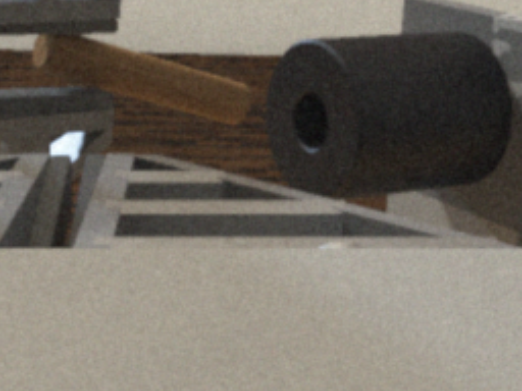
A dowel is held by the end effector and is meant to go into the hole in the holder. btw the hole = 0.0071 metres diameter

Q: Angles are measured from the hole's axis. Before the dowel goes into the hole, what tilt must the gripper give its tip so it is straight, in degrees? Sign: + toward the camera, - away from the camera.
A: +5°
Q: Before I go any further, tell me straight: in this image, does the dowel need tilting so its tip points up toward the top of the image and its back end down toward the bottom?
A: Yes
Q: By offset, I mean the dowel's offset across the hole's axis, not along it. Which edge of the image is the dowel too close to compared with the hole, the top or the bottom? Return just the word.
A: top
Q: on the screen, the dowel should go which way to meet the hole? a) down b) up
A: a
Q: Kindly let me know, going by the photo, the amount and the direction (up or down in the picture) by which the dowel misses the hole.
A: Up, 2.7 mm
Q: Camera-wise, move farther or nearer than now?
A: Nearer
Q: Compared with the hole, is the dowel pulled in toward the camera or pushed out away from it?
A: Pushed out
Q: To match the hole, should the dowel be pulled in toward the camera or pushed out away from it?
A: Pulled in
